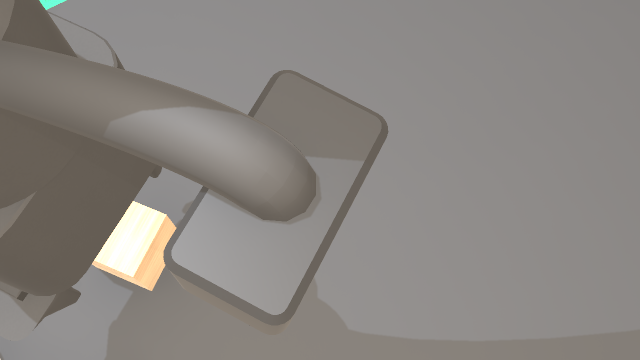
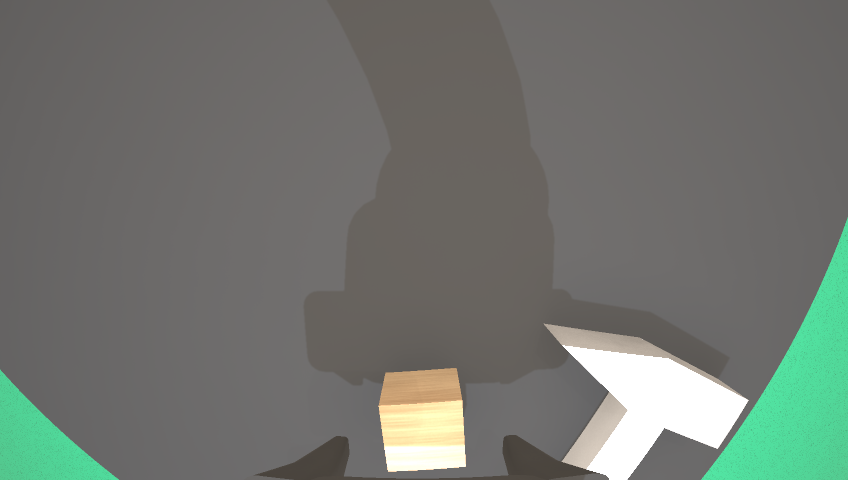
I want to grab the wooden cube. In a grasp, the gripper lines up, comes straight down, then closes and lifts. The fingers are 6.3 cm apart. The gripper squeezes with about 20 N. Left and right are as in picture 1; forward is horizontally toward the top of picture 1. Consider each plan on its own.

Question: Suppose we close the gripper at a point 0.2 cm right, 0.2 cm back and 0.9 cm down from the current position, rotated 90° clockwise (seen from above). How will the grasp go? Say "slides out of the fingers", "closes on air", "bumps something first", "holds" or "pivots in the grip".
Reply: holds

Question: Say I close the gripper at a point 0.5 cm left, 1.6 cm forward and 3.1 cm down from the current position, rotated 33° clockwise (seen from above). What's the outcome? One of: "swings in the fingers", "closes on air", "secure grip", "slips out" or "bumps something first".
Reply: slips out

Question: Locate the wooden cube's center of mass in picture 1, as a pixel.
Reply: (129, 241)

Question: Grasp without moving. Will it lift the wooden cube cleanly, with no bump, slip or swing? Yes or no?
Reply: No

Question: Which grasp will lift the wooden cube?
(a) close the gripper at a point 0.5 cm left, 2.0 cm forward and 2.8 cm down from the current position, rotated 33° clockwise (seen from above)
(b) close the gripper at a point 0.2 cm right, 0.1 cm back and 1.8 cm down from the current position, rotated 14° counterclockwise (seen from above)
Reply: (b)

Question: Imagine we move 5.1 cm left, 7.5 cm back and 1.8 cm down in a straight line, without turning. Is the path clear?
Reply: No.

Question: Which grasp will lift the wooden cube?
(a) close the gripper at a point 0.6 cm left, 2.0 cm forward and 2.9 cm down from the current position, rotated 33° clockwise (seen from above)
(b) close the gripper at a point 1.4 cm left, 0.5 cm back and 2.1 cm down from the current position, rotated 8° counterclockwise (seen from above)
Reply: (b)

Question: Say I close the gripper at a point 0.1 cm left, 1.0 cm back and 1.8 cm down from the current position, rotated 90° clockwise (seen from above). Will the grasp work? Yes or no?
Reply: Yes

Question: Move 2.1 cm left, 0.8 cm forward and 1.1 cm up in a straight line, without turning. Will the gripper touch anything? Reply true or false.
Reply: false

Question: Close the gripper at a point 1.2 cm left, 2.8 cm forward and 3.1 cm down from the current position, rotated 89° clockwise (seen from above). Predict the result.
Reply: A finger hits the wooden cube on the way in.

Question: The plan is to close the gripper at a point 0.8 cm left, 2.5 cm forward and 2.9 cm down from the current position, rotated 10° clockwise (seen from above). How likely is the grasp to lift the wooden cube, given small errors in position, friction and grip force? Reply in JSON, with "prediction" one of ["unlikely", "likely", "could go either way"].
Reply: {"prediction": "unlikely"}

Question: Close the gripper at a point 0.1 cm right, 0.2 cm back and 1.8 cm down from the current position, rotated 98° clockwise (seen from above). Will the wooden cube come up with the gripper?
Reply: Yes

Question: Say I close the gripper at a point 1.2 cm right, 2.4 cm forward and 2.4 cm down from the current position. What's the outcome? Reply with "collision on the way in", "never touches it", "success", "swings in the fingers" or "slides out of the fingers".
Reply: collision on the way in

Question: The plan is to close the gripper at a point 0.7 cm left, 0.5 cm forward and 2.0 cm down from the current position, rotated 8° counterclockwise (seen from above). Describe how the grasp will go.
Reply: It's held firmly, and lifts cleanly.

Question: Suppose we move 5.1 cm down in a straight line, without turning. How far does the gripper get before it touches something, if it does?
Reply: About 3.9 cm
